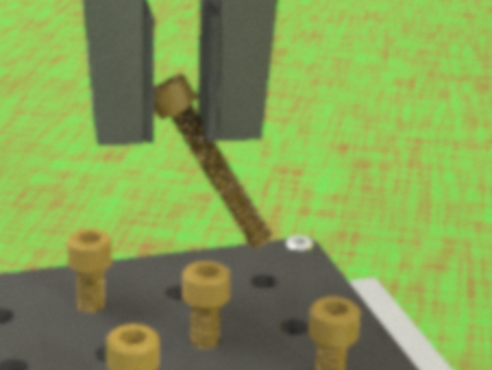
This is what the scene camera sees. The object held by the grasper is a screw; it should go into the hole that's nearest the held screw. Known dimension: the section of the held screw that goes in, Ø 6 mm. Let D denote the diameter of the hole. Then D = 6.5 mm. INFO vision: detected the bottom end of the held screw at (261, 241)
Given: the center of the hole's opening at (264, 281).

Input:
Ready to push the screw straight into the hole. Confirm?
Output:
No. Tilt the screw's top 32.6° right and 5.1° to the near side, pivoting on its tip. Shift the screw 1.0 mm right and 3.5 mm to the far side. Then guide it straight in.
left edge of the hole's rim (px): (249, 280)
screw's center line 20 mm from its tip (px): (214, 164)
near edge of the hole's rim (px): (263, 288)
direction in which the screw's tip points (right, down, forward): [0.51, 0.81, 0.30]
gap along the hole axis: 12.0 mm
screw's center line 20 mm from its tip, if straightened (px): (266, 156)
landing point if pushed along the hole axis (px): (259, 289)
